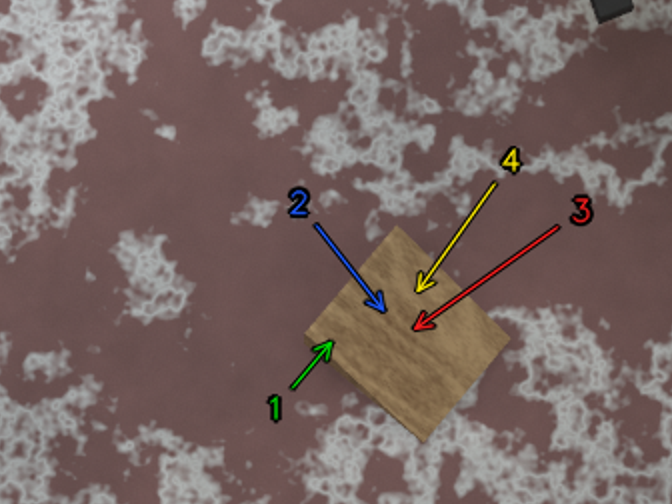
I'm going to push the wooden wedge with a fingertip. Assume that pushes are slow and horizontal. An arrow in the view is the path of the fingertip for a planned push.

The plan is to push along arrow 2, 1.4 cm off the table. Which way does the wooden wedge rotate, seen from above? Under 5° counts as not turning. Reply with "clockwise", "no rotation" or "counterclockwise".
no rotation
